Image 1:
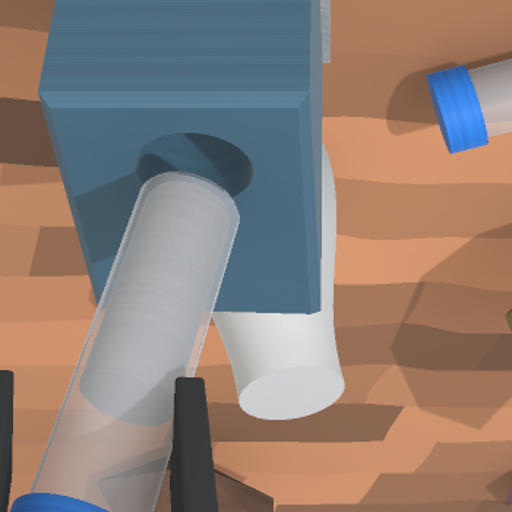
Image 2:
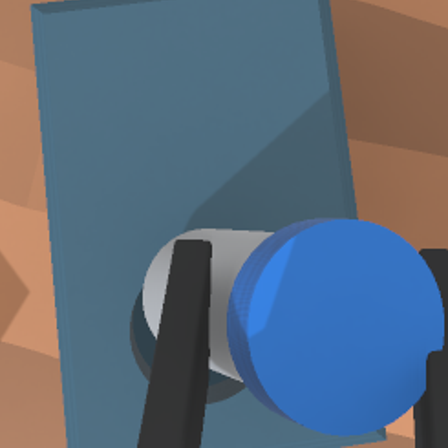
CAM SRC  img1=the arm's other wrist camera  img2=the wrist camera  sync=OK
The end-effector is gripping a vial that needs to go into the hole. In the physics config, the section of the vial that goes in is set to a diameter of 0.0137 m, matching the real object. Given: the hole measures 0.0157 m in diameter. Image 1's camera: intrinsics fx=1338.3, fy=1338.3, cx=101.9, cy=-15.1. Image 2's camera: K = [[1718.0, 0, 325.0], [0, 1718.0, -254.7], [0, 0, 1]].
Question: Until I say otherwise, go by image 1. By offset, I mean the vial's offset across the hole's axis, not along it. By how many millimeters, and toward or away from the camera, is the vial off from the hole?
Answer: 3.6 mm away from the camera.
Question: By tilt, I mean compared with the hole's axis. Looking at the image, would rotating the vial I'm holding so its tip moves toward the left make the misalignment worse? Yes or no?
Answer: No
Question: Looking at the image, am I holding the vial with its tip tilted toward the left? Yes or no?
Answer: No
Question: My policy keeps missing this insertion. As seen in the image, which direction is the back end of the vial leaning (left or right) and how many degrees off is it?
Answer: Left, 11 degrees
